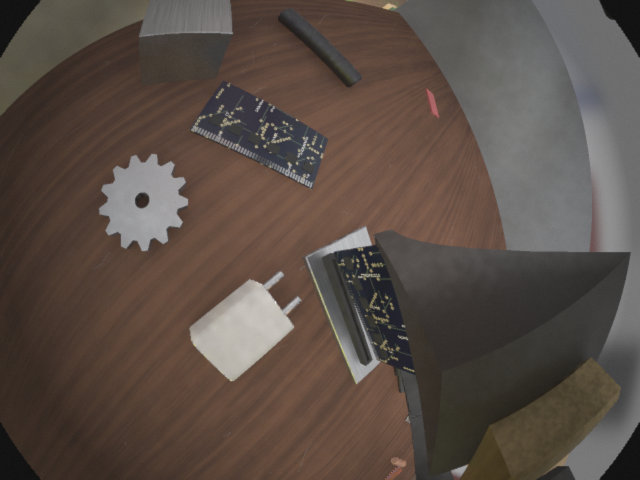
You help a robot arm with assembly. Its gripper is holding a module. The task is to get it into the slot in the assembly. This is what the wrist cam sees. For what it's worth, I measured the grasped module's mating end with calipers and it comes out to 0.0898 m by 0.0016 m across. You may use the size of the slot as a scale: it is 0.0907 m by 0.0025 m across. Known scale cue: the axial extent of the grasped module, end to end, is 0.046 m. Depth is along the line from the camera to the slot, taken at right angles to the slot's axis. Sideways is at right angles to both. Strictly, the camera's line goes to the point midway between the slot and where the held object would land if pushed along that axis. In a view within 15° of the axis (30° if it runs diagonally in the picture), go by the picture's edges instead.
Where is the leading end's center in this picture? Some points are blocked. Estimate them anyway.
(358, 311)
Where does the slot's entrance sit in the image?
(353, 316)
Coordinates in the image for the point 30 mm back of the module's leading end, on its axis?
(388, 317)
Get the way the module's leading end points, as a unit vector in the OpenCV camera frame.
[-0.46, 0.12, 0.88]
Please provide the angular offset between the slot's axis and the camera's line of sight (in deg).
44°
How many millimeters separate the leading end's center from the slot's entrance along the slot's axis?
6 mm
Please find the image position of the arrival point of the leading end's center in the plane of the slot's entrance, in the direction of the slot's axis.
(352, 309)
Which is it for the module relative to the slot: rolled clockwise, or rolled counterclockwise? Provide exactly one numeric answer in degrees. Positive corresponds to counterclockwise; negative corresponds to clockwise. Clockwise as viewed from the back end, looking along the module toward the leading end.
-1
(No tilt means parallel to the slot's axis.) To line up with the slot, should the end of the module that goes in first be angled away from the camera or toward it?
toward
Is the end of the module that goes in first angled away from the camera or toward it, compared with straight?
away
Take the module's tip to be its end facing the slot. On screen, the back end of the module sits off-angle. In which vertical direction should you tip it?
Down
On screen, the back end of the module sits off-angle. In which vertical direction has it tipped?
Up
